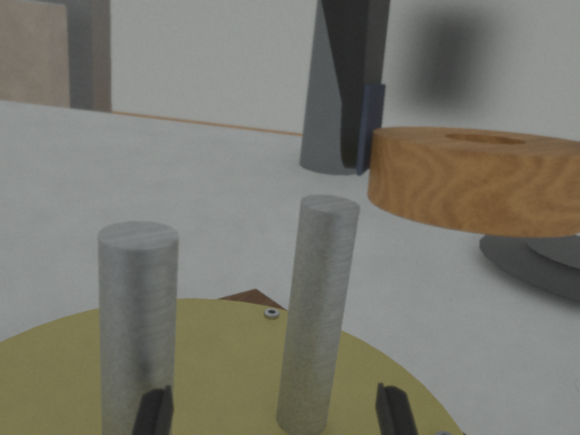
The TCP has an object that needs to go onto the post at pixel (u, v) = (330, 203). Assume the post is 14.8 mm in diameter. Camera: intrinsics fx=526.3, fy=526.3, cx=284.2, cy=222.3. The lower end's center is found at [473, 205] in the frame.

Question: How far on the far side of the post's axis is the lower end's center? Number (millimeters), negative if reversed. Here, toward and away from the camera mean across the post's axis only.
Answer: -7
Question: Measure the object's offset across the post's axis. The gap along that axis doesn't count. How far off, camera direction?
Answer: 7 mm too close to the camera.
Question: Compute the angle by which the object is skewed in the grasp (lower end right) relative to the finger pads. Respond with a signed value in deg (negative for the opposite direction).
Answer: 0
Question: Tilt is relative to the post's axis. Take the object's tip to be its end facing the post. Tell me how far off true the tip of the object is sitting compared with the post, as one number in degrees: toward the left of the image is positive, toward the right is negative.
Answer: -4°
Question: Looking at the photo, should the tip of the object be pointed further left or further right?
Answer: It should be pointed further left.
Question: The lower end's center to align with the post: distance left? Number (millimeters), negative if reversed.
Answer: 32
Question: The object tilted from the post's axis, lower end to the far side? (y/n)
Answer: No
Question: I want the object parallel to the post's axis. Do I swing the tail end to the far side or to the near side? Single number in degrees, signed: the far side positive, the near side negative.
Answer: -3
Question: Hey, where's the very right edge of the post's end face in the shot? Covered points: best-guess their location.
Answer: [360, 208]
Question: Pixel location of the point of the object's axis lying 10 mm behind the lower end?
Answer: [480, 160]
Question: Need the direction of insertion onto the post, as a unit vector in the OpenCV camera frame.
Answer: [-0.10, 0.94, 0.33]
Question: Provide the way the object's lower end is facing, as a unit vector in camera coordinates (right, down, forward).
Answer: [-0.05, 0.96, 0.28]
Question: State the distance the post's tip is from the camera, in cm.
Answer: 13.1 cm
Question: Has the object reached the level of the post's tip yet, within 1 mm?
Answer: No
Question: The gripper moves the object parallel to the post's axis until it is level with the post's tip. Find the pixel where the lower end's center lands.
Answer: [466, 235]
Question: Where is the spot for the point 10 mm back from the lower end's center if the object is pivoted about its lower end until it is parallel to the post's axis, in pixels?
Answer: [483, 160]
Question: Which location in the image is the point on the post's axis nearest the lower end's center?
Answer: [334, 175]
